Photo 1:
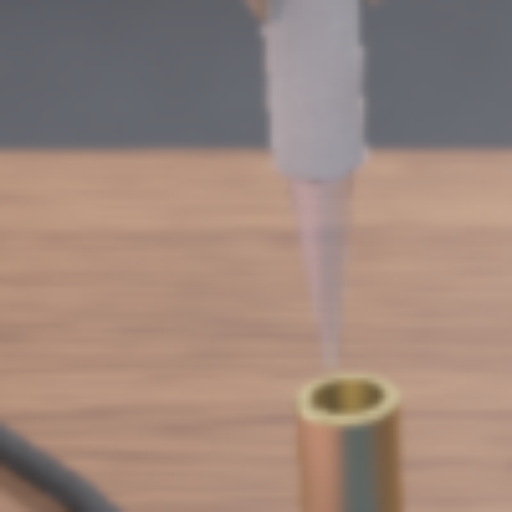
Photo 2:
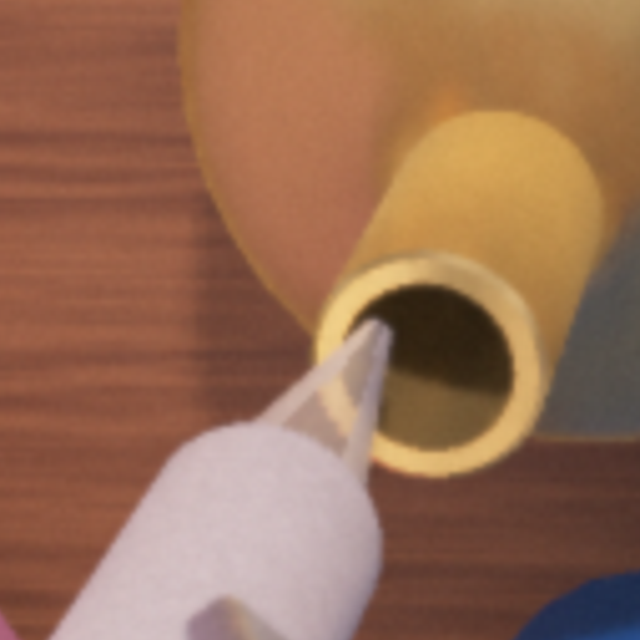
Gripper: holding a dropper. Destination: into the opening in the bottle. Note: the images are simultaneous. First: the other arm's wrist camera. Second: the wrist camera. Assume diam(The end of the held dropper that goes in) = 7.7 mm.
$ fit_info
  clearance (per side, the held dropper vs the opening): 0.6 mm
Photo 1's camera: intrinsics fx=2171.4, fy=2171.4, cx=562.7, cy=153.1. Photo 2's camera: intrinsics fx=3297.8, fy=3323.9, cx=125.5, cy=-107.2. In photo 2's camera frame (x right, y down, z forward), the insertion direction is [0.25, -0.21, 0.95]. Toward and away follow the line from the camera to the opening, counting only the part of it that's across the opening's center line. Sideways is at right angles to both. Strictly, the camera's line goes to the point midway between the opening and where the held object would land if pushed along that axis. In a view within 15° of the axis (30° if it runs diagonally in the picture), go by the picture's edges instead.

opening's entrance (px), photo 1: [347, 396]
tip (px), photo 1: [331, 366]
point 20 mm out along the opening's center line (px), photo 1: [340, 238]
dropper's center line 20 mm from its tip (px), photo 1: [322, 208]
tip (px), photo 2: [375, 335]
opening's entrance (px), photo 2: [426, 367]
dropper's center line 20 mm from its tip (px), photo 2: [290, 487]
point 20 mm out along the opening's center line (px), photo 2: [355, 524]
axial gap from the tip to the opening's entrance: 2 mm
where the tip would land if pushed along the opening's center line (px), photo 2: [383, 318]
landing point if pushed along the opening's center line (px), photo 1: [332, 385]
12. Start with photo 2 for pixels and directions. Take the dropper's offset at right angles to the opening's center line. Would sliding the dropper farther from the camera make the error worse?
No
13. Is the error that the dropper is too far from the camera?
No
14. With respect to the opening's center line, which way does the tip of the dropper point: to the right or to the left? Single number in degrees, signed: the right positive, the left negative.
1
